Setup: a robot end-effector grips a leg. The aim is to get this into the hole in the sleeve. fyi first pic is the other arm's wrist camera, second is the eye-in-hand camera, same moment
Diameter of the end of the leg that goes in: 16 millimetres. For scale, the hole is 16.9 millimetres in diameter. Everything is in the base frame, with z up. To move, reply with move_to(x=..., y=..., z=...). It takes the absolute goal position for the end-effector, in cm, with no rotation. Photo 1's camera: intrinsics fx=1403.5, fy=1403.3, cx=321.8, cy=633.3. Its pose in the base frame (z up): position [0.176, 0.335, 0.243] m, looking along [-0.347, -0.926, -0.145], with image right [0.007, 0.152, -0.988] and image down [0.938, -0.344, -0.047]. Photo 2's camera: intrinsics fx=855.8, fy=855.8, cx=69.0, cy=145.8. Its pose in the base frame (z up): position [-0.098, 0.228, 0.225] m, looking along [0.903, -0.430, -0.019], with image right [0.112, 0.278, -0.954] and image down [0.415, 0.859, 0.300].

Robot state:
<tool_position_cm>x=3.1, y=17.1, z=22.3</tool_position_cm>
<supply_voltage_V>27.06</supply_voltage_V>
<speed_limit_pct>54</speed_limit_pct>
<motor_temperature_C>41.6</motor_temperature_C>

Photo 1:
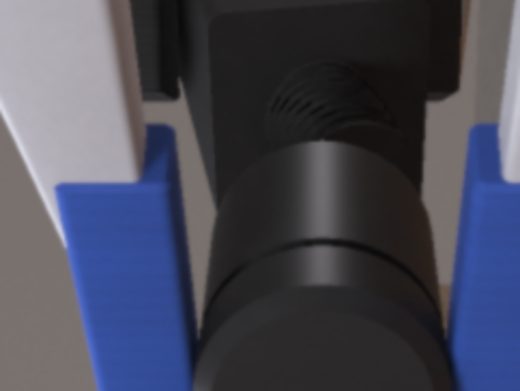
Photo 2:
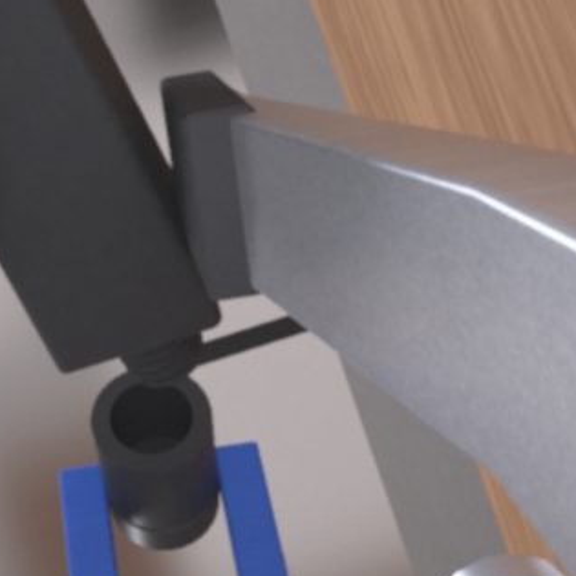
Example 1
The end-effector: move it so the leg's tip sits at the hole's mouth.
move_to(x=4.6, y=17.9, z=22.9)

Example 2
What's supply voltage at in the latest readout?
27.06 V

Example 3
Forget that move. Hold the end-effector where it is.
move_to(x=3.1, y=17.1, z=22.3)
